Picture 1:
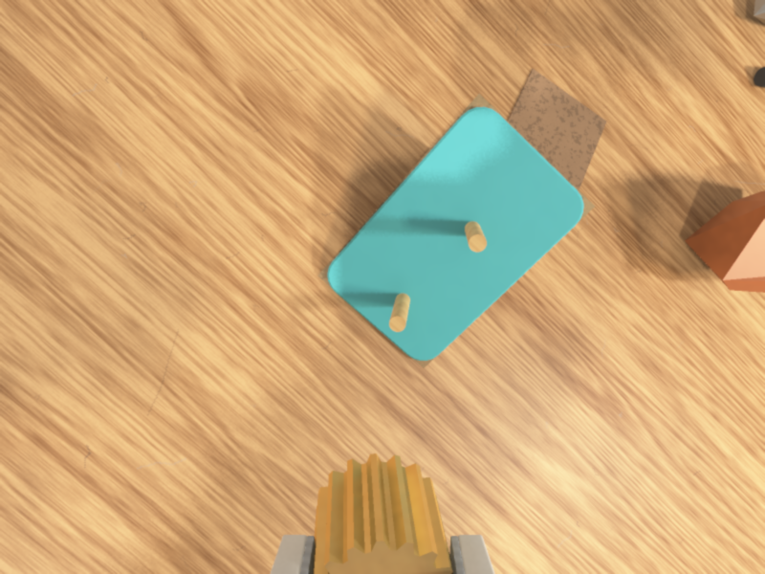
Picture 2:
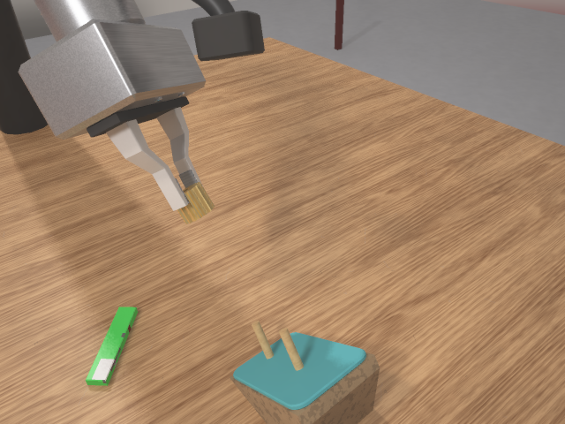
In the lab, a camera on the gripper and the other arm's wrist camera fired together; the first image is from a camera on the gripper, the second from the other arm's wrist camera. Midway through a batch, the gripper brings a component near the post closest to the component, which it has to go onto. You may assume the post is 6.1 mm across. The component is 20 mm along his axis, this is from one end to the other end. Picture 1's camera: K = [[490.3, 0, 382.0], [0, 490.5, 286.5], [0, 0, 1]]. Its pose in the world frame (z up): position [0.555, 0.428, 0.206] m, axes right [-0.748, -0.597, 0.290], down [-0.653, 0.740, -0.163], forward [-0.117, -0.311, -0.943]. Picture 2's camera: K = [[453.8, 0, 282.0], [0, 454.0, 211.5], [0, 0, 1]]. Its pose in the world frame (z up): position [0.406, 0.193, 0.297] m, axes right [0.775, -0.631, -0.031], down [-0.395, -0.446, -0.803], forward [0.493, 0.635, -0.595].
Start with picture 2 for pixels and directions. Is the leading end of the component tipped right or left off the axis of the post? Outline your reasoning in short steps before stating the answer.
Leading end at [200, 214]
10 mm back along its center line: [192, 202]
If it were straight, that would be at [194, 201]
The difference has a component of 2.0 px left
At about 1.46 px/mm, that's 2.0 / 1.46 = 1.4 mm
Its back end leans asin(1.4 / 10) = 8° that way, so its leading end points right
Final answer: right
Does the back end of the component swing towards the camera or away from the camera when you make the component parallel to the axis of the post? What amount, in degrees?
away, 8°
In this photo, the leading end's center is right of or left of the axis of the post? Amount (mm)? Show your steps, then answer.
Leading end at [200, 214], post at [255, 322]
Gap along the axis ≈ 88.1 mm
Pushed straight on, it lands at [249, 326]
Its miss has a component of 6.3 px left
Scale that way ≈ 1.4 px/mm
Offset = 6.3 / 1.4 = 4.5 mm
Final answer: left, 4.5 mm
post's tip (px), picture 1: [397, 324]
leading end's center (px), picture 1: [376, 502]
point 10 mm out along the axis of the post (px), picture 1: [395, 334]
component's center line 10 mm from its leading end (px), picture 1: [380, 545]
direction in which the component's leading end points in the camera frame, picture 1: [-0.07, -0.35, 0.94]
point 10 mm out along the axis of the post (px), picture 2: [249, 310]
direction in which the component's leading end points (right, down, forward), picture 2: [0.48, 0.84, 0.26]
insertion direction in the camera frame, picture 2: [0.39, 0.91, 0.12]
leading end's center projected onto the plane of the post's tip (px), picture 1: [405, 333]
